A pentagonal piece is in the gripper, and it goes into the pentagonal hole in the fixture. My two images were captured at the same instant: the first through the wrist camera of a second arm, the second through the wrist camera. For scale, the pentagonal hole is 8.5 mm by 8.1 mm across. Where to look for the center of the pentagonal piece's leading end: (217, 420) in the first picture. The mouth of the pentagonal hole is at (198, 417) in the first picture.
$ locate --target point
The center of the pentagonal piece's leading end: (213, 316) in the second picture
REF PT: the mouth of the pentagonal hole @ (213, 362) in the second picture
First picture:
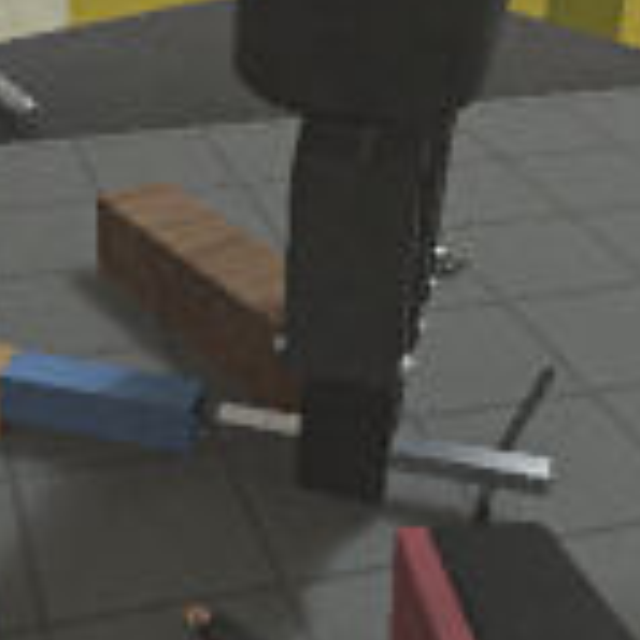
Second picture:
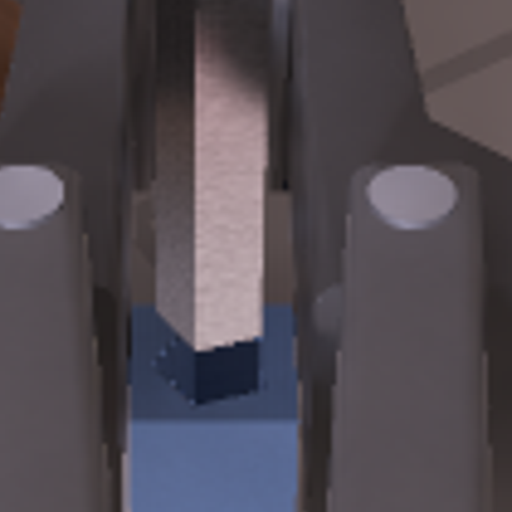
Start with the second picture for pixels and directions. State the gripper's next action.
It's lined up and straight, so slide it straight in.
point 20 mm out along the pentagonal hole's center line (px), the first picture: (282, 432)
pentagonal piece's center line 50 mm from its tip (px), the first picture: (435, 458)
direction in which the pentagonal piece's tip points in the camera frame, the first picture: [-0.95, -0.11, 0.28]
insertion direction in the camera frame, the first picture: [-0.95, -0.11, 0.28]
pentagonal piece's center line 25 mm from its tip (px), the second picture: (215, 54)
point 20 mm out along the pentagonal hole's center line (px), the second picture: (214, 161)
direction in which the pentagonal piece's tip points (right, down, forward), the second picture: [0.00, 0.83, 0.56]
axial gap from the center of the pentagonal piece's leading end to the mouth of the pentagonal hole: 5 mm
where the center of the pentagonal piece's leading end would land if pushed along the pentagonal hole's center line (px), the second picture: (213, 362)
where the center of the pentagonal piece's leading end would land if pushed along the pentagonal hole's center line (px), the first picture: (198, 417)
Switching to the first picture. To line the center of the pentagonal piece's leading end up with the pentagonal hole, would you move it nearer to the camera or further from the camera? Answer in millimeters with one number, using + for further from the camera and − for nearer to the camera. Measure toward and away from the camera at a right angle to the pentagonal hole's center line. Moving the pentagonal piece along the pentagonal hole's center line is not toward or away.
0
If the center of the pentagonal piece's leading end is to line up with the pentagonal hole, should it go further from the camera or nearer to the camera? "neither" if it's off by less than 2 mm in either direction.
neither
